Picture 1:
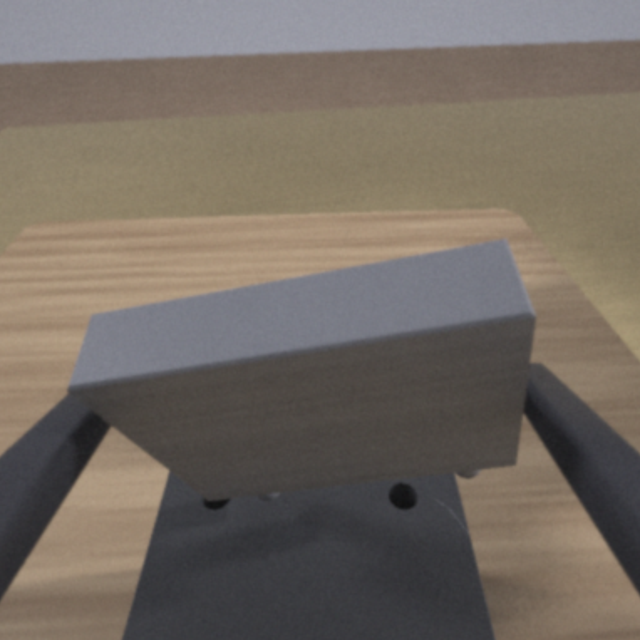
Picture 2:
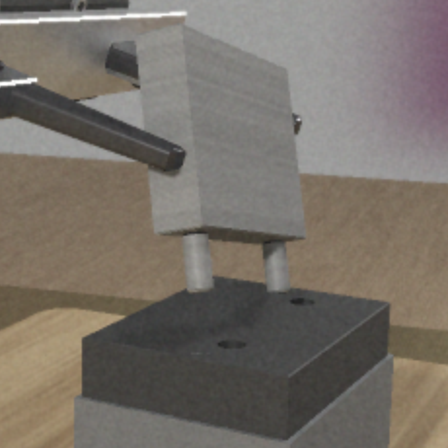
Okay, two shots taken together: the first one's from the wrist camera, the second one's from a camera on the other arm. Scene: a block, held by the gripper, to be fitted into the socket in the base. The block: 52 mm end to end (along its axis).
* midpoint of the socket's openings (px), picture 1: [309, 496]
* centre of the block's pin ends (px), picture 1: [364, 476]
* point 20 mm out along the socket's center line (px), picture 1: [308, 429]
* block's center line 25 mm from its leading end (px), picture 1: [336, 419]
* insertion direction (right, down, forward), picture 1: [0.00, 0.82, 0.57]
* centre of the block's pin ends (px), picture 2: [242, 292]
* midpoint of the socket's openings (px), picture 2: [269, 321]
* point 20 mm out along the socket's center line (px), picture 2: [272, 232]
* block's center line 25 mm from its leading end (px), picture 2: [230, 175]
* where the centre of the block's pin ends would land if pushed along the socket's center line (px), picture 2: [241, 332]
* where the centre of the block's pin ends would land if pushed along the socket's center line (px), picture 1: [362, 504]
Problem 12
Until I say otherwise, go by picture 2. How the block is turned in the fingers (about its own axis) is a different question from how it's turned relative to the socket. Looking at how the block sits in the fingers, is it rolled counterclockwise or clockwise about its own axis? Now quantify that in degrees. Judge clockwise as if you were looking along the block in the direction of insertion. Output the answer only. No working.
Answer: counterclockwise, 2 degrees
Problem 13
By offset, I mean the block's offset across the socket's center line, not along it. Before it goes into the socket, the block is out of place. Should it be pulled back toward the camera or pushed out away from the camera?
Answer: Pushed out
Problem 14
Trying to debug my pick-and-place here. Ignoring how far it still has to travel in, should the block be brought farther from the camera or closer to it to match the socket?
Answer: Farther
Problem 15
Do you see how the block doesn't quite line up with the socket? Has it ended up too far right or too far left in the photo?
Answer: It's ended up too far left.
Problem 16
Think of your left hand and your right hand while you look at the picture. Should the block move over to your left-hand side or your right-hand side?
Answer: It should move over to the right-hand side.
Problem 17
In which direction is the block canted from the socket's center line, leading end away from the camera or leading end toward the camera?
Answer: toward
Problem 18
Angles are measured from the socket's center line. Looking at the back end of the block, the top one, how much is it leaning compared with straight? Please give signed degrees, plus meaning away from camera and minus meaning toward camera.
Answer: +19°
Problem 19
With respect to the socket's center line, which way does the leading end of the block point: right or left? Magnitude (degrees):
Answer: right, 8 degrees
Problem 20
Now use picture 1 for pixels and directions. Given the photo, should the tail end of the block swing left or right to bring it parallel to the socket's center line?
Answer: right
